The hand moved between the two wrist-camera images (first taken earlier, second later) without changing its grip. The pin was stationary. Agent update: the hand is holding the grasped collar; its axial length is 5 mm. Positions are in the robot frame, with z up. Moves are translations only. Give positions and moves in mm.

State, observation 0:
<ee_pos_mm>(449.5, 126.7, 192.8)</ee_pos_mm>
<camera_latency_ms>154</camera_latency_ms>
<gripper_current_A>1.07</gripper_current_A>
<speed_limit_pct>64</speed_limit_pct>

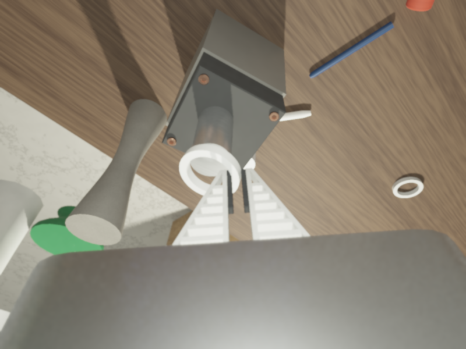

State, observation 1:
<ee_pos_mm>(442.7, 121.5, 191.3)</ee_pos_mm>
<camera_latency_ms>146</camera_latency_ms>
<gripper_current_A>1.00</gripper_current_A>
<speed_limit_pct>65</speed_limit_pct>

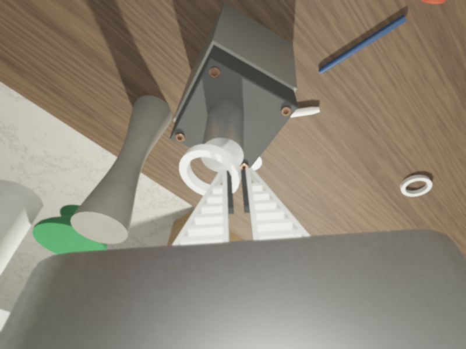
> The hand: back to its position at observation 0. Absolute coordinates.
(449.5, 126.7, 192.8)
